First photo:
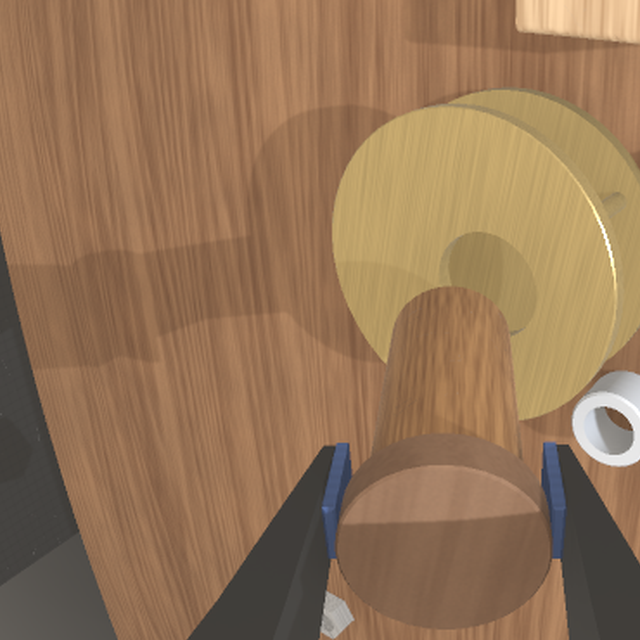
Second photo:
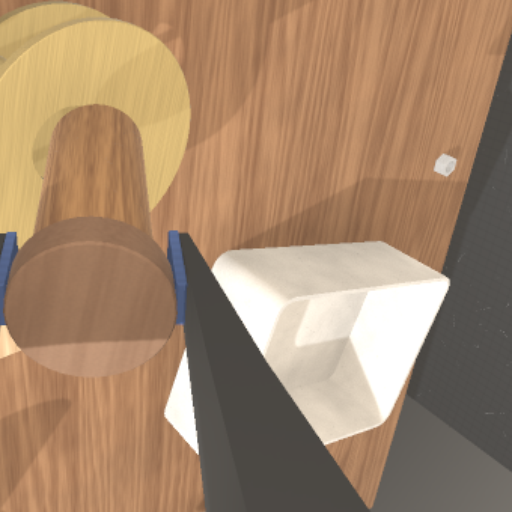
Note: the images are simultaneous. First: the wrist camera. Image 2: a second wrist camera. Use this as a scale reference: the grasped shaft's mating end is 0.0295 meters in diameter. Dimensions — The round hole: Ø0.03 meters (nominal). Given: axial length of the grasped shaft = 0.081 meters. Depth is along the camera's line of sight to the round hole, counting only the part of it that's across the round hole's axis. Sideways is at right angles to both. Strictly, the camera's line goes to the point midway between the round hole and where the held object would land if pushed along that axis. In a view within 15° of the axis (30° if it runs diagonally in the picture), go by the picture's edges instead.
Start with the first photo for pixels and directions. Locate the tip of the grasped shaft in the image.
(451, 340)

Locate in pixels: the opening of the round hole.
(486, 286)

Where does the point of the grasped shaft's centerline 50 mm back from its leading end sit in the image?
(447, 453)

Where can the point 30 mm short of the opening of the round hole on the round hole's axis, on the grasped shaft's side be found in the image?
(421, 329)

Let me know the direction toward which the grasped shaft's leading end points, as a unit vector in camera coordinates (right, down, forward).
[0.00, -0.47, 0.88]

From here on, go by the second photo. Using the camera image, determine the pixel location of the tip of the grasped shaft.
(96, 147)

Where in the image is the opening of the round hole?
(71, 146)

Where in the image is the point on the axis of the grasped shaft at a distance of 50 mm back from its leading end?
(93, 233)

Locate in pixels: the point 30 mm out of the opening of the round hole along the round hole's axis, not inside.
(117, 180)

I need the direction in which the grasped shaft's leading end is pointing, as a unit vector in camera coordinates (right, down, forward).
[0.00, -0.47, 0.88]

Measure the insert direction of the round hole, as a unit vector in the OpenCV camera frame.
[-0.52, -0.39, 0.76]

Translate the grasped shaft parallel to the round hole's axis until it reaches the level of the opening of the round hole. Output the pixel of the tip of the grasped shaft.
(67, 127)

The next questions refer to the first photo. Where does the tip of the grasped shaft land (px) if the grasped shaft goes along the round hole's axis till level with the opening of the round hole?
(489, 313)

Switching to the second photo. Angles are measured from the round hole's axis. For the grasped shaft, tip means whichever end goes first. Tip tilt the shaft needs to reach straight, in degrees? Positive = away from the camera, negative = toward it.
-24°

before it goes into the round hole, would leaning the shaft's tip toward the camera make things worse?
no

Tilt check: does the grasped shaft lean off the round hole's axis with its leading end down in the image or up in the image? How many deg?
Up, 22°

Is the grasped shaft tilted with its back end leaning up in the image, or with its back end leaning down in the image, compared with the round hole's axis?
Down

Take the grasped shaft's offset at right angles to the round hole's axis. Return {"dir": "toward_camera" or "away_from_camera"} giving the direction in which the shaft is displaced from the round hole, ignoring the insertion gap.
{"dir": "toward_camera"}

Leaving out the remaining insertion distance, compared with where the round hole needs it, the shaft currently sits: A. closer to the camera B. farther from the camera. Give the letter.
A
